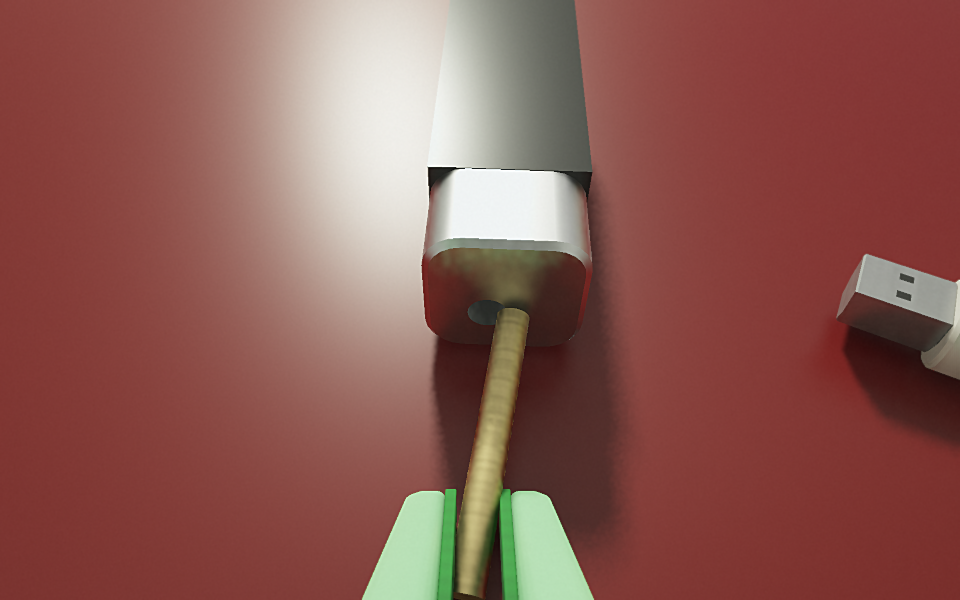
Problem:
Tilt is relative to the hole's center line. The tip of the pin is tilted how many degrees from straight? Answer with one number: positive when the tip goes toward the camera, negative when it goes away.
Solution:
+8°
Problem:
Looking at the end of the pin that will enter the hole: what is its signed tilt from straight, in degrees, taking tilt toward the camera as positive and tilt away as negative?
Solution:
8°
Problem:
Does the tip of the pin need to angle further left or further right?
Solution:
Further left
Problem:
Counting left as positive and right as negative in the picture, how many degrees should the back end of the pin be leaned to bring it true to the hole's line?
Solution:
-8°
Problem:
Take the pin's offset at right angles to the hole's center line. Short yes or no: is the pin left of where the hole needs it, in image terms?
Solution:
No
